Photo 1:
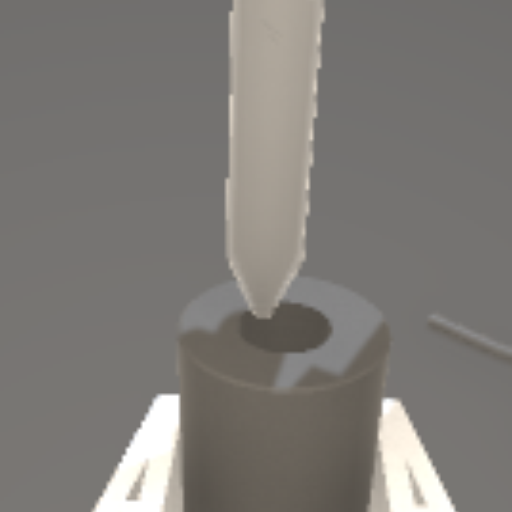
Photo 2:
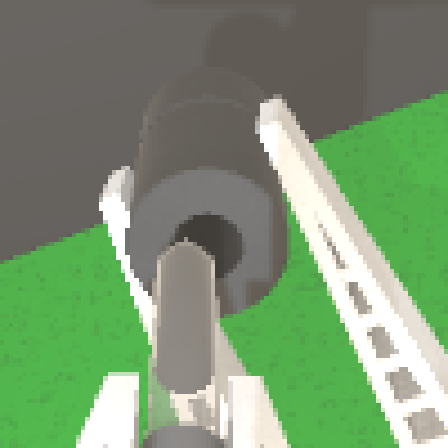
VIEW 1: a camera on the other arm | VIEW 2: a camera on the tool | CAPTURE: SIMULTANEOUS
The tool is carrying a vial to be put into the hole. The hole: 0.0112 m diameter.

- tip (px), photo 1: [261, 313]
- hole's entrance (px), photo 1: [284, 326]
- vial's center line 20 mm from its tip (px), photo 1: [270, 153]
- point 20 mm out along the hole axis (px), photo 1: [292, 165]
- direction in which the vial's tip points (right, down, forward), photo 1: [-0.06, 0.76, 0.65]
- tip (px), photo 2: [186, 247]
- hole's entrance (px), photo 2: [207, 247]
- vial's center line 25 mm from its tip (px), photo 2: [184, 330]
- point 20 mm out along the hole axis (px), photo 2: [205, 312]
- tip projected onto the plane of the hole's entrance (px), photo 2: [186, 245]
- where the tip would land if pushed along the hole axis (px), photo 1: [261, 318]
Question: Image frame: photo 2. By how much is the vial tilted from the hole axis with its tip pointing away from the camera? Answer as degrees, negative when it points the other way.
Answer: 0
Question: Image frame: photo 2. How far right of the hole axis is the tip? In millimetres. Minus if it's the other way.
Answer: -3.2
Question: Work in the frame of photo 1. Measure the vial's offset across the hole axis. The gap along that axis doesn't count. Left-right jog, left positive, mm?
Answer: -2.7 mm
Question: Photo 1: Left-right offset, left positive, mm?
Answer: 2.7 mm
